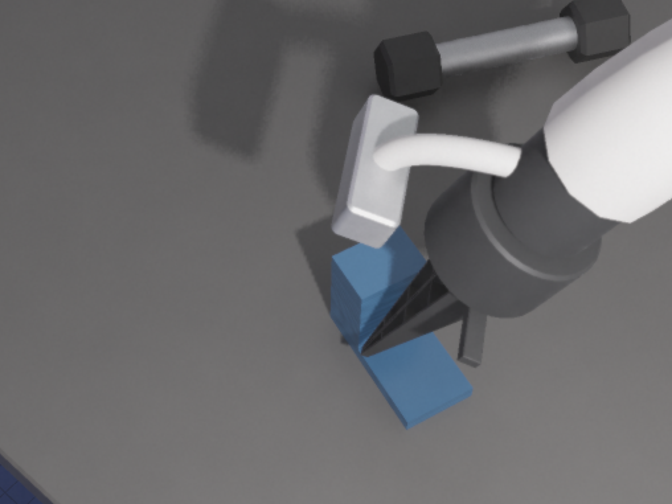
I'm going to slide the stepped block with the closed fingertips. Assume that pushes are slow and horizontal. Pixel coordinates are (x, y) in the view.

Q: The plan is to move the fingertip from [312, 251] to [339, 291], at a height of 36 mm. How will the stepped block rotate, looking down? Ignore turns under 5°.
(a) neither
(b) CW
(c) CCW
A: c
